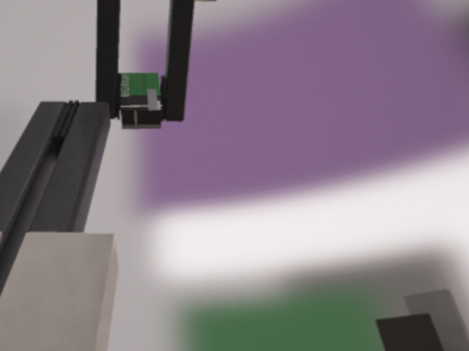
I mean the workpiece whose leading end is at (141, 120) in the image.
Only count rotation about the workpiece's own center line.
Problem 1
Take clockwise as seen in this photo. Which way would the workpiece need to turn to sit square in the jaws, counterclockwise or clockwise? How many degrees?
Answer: clockwise, 4.8°

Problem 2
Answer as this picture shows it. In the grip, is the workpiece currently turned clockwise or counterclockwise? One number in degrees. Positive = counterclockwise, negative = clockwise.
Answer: +4.8
